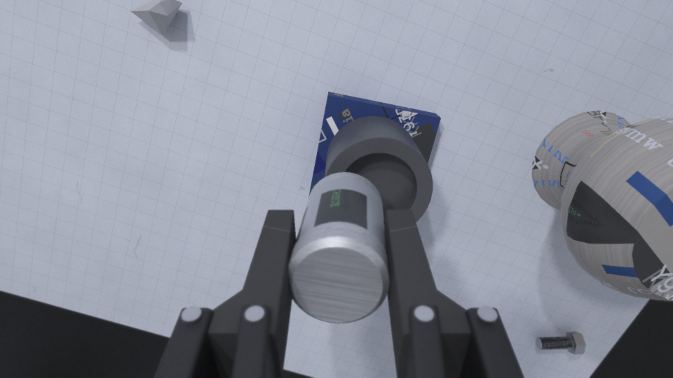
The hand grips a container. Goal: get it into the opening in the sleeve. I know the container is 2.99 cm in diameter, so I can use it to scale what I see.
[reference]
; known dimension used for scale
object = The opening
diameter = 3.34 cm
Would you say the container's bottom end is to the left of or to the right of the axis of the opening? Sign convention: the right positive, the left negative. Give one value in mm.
-14
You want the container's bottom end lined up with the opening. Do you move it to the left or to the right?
Right
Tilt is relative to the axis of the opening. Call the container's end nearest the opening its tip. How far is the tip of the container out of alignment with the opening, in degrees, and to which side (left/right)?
3 degrees, right
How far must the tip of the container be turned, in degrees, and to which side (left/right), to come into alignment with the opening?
3 degrees, left
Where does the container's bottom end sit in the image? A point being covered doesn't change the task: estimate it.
(345, 205)
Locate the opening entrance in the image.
(378, 190)
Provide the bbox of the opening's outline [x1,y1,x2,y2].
[339, 152, 416, 224]
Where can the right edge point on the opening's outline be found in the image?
(417, 185)
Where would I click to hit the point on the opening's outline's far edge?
(381, 224)
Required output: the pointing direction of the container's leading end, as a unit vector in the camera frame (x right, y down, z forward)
[0.05, -0.39, 0.92]
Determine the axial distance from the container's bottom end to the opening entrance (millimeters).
12
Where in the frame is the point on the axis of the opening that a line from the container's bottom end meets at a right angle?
(380, 201)
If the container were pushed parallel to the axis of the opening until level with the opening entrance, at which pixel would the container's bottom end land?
(344, 193)
